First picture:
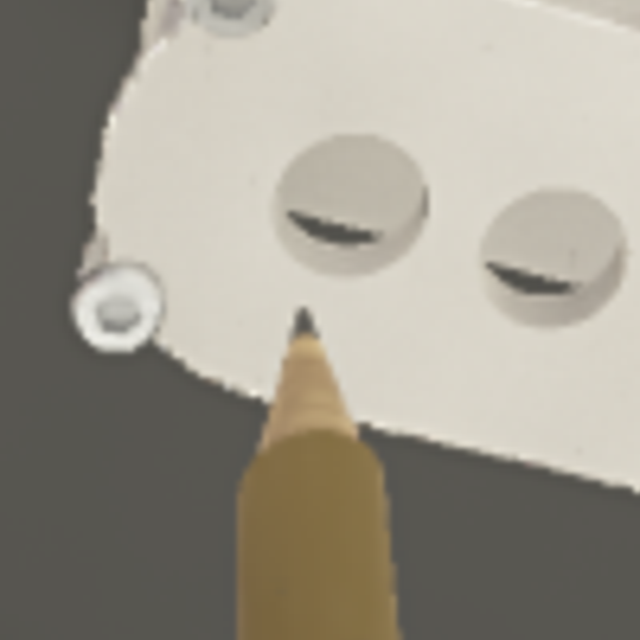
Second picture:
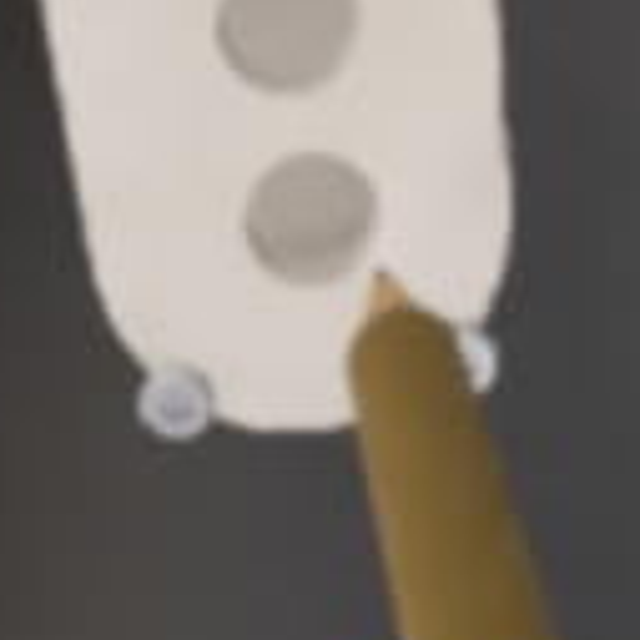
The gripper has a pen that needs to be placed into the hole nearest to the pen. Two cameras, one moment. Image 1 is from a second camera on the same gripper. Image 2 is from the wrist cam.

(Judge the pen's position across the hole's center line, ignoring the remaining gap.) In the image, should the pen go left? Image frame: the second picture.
Yes
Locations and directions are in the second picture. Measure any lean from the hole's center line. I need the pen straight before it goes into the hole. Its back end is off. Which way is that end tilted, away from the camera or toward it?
Toward the camera.
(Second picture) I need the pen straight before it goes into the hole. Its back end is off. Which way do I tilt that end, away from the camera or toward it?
Away from the camera.
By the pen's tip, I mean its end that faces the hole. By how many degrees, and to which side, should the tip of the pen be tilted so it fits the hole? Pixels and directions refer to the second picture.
2° to the right
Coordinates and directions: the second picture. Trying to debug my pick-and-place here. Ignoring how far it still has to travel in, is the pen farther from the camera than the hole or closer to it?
Farther
